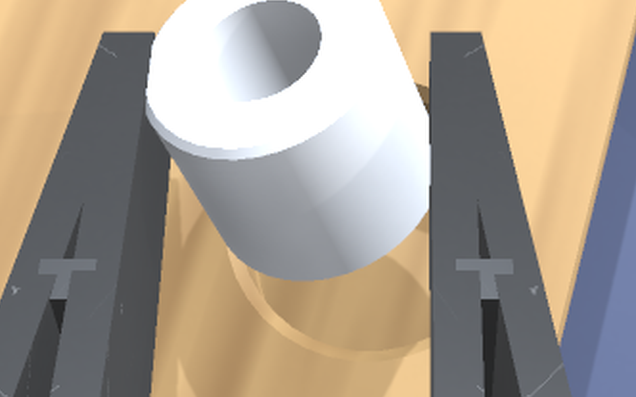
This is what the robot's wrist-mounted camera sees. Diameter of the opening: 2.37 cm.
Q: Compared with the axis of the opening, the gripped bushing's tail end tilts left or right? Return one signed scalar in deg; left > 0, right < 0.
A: 6
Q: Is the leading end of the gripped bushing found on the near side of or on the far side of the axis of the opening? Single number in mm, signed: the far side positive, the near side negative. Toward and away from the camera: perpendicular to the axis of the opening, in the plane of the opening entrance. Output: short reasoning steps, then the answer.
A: Lower end at (326, 179), opening at (370, 214)
Gap along the axis ≈ 4.1 mm
Pushed straight in, it lands at (331, 193)
Its miss has a component of 32.4 px to the far side
Scale that way ≈ 10.83 px/mm
Offset = 32.4 / 10.83 = 3.0 mm
Answer: 3.0
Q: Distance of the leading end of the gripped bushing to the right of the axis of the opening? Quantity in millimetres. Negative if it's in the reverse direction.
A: -2.8
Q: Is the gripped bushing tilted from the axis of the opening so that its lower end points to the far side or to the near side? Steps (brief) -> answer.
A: If it were straight, the gripped bushing would be seen about 18° from end-on
It's seen about 40° from end-on
Its tail end leans 40 - 18 = 22° to the far side, so its lower end points to the near side
Answer: near side
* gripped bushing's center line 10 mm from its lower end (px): (290, 109)
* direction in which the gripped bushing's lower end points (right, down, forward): [0.27, 0.64, 0.73]
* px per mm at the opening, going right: 11.3
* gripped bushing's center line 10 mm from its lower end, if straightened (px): (314, 142)
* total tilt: 22°
